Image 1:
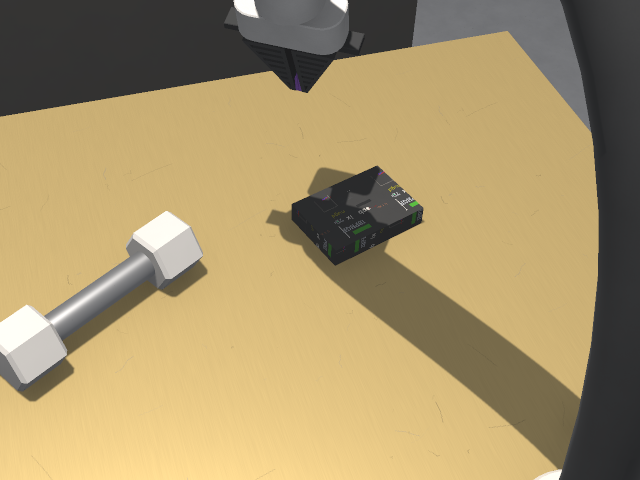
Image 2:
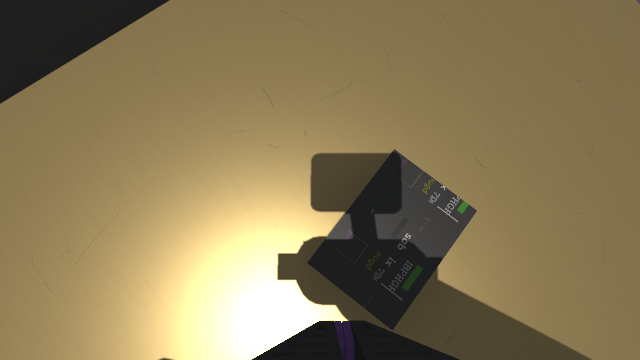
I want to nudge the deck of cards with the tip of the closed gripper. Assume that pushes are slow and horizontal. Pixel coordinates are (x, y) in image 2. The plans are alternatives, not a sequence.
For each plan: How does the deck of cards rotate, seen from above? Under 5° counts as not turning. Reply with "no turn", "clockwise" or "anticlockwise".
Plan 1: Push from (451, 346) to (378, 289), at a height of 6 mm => clockwise
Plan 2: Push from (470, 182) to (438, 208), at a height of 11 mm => no turn
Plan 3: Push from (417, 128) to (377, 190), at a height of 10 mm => anticlockwise
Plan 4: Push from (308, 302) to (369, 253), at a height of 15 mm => no turn
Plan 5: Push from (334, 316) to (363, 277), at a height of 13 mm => no turn
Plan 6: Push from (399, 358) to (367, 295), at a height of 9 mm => clockwise
